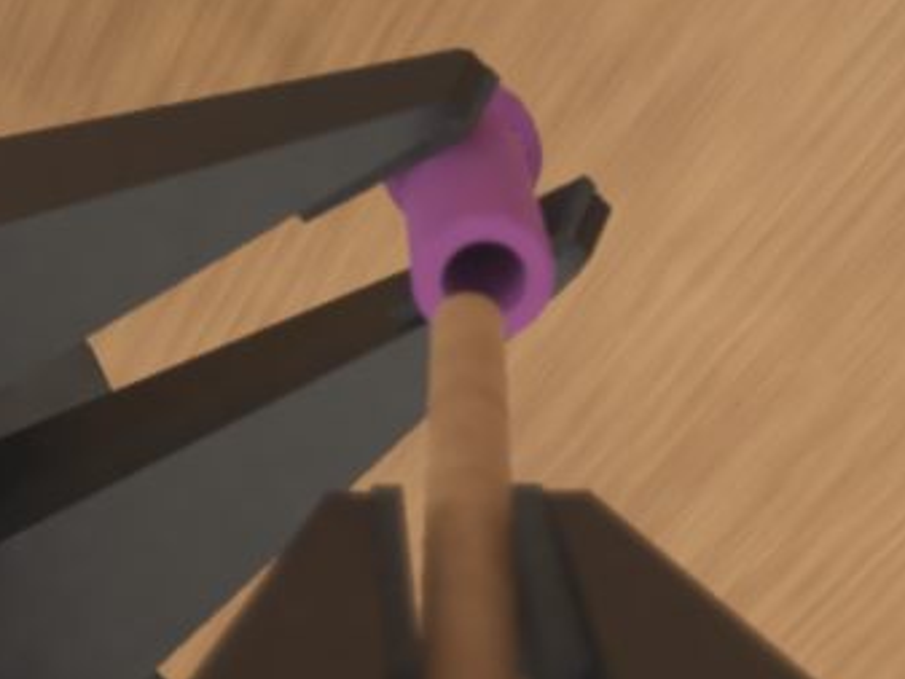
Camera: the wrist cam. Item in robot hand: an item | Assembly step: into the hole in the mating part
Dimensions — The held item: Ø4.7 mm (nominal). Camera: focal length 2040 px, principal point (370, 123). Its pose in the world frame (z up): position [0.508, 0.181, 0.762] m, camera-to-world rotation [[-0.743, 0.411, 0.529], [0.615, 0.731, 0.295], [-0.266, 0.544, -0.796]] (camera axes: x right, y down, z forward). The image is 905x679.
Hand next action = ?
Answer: Swing the item's back end 3.6° right and 3.5° farther from the camera, pivoting on its leading end. Shift the item 2 mm right and 1 mm farther from the camera. Then push it straight in.

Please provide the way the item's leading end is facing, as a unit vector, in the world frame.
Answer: [0.34, 0.08, -0.94]

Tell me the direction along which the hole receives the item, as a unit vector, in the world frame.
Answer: [0.37, 0.00, -0.93]

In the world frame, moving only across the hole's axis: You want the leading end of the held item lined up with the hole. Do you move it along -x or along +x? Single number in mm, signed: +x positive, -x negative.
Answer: -1
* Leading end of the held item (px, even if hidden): (468, 322)
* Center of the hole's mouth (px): (484, 280)
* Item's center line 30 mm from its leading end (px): (469, 558)
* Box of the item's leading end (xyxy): [442, 299, 493, 346]
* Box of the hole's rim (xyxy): [440, 240, 527, 319]
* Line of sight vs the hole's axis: 25.5°
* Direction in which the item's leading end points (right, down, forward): [0.04, -0.31, 0.95]

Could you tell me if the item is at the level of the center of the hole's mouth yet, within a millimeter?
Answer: No
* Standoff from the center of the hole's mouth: 8 mm
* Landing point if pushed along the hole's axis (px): (459, 271)
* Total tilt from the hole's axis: 5.0°
